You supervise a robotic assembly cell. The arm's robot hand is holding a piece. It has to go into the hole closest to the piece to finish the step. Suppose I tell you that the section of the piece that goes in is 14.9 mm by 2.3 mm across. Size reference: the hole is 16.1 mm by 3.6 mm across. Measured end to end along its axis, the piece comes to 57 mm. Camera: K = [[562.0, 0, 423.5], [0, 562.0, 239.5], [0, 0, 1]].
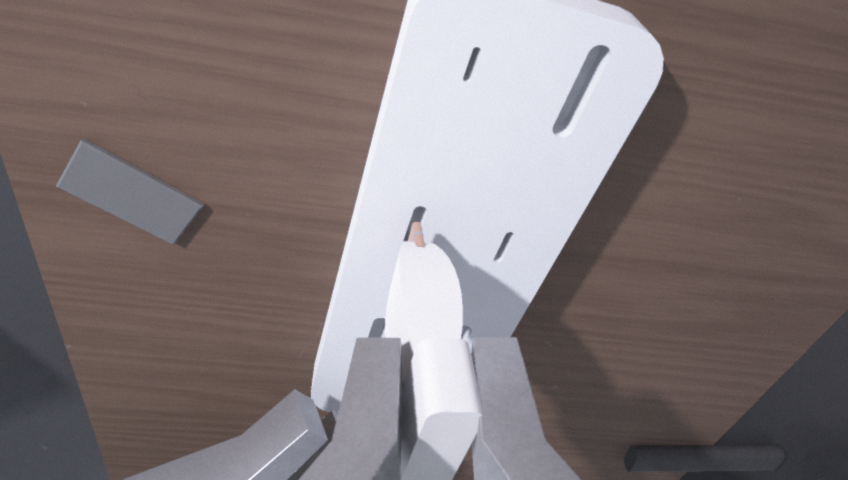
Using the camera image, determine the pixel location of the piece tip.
[411, 242]

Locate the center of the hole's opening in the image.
[413, 230]

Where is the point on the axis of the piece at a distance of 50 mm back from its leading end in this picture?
[435, 418]

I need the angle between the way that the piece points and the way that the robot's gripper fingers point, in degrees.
7°

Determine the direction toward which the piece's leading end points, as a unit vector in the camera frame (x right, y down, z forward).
[-0.11, -0.68, 0.73]

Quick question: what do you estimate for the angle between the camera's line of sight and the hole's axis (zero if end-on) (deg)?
39°

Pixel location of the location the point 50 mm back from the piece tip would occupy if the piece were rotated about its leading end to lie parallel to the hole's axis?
[418, 413]

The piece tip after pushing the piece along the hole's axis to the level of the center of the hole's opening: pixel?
[411, 230]

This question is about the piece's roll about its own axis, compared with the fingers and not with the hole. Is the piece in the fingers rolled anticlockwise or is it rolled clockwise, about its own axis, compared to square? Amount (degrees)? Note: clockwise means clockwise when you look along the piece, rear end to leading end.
Clockwise, 12°

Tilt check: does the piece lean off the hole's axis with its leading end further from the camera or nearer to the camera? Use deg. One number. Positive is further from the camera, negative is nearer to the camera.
-3

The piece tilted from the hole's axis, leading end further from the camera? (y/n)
No

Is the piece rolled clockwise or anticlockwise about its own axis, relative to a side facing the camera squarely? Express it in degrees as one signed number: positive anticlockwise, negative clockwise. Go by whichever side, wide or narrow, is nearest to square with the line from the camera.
-17

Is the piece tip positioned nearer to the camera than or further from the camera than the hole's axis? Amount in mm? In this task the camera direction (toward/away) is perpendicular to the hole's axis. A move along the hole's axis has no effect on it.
0.0 mm

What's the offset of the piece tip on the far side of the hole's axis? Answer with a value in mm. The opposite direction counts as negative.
0.0

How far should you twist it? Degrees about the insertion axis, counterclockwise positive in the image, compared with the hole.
-4

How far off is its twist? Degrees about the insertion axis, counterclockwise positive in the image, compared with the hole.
+4

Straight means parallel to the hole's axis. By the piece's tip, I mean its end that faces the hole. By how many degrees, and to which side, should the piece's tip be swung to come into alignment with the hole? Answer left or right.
4 degrees, right

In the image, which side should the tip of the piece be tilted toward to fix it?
Right

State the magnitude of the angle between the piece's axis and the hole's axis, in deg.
5°
